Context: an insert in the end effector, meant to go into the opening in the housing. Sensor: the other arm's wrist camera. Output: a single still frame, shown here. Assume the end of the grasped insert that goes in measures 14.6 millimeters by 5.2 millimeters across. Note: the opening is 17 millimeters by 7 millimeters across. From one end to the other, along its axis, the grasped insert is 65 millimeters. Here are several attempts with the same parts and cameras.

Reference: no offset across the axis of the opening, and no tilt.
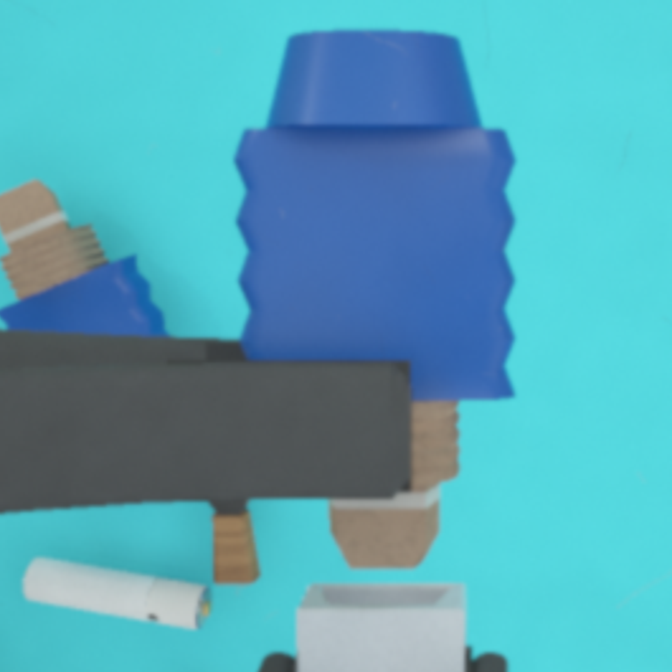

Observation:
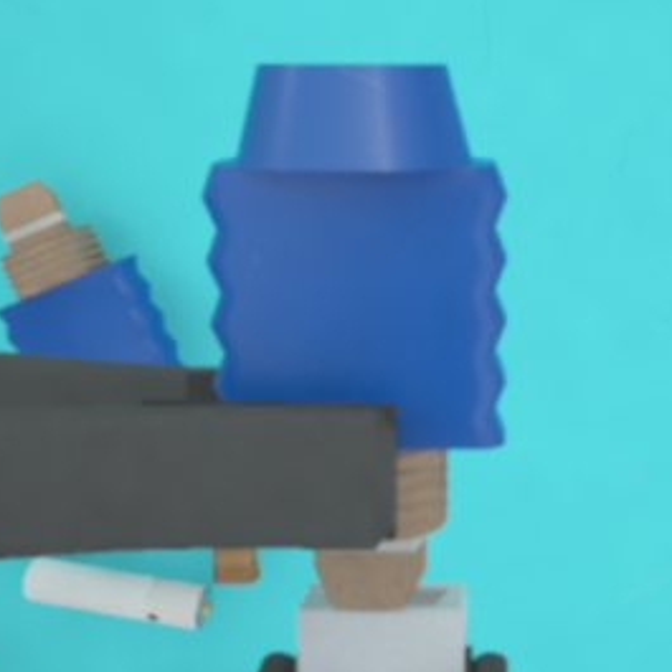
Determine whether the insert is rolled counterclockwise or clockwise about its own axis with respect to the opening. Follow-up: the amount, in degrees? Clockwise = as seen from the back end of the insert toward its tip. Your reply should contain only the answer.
0 degrees

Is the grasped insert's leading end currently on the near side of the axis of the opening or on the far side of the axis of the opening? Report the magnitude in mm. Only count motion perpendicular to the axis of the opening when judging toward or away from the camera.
near side, 4 mm
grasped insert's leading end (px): x=369, y=603
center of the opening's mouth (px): x=383, y=594
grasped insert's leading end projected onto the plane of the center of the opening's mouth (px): x=369, y=606

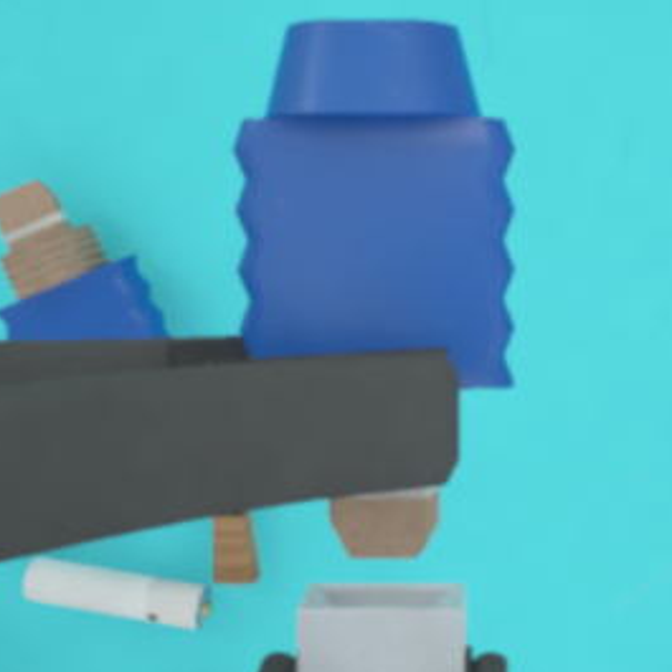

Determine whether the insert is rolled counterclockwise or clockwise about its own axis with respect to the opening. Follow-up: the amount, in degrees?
0 degrees

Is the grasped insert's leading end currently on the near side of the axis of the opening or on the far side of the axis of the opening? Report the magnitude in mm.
0 mm
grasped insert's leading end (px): x=383, y=555
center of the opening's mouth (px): x=383, y=594
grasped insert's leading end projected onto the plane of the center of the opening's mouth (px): x=383, y=594

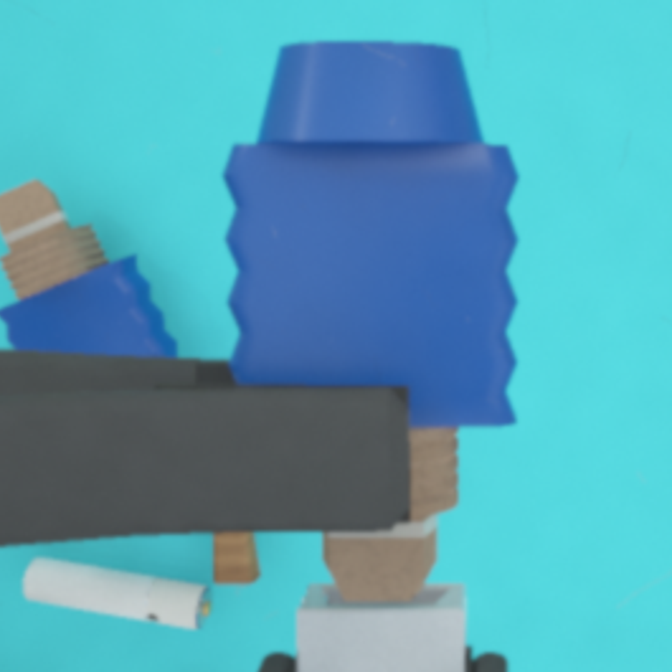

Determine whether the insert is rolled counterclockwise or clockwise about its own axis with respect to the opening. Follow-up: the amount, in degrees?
counterclockwise, 1 degree

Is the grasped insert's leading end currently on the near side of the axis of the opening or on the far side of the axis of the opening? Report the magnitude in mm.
near side, 6 mm
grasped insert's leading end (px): x=378, y=595
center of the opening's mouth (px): x=383, y=594
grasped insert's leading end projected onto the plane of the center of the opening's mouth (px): x=379, y=610

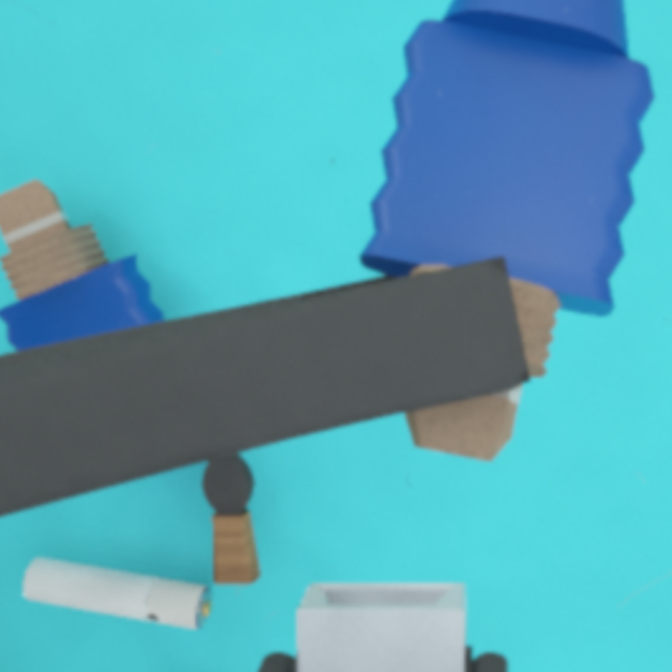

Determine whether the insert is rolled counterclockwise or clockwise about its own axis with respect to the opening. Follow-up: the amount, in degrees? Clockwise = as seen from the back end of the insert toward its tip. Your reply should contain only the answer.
0 degrees

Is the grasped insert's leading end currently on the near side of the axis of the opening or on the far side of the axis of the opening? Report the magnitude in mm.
far side, 3 mm
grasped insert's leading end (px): x=452, y=454
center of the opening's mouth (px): x=383, y=594
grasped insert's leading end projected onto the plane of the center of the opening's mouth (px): x=453, y=586

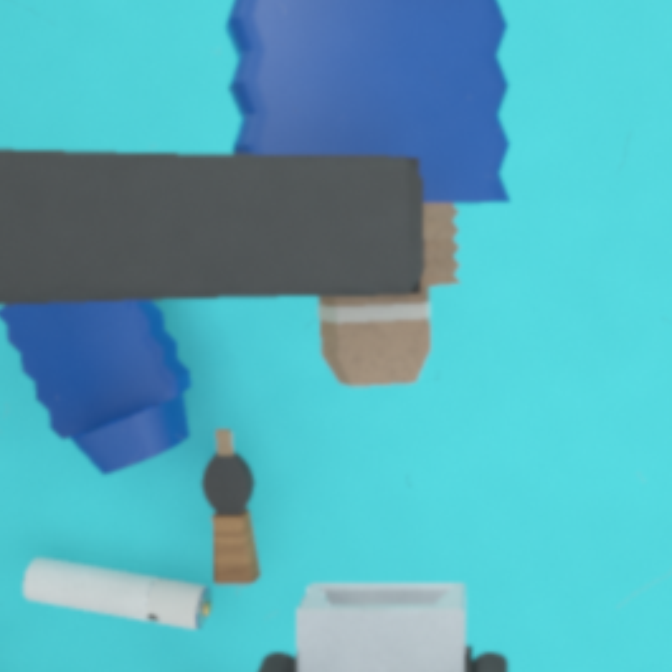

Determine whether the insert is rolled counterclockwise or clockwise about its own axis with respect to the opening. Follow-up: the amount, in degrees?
counterclockwise, 16 degrees

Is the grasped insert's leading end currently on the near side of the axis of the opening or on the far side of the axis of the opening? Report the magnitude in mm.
far side, 3 mm
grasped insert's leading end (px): x=381, y=383
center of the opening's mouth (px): x=383, y=594
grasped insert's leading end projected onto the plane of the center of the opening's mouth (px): x=384, y=587

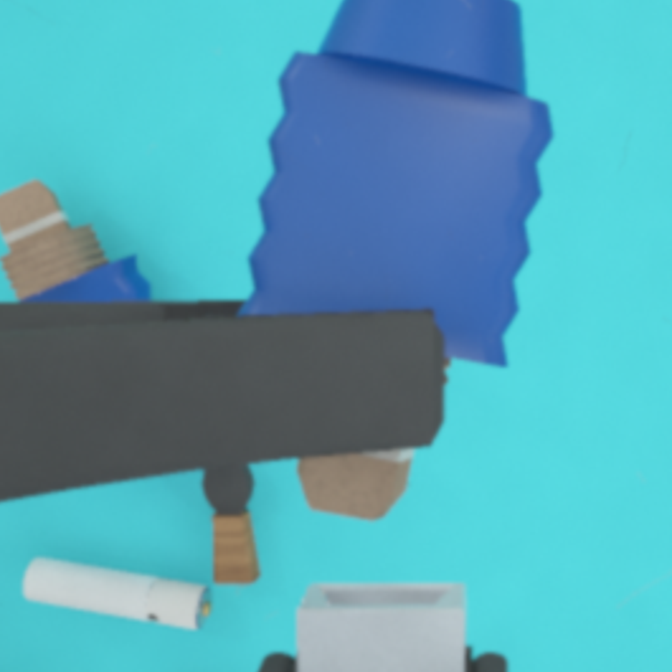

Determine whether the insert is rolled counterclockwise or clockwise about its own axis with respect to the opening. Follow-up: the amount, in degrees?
counterclockwise, 1 degree
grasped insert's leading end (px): x=344, y=512
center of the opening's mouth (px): x=383, y=594
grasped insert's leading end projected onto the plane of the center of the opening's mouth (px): x=345, y=595
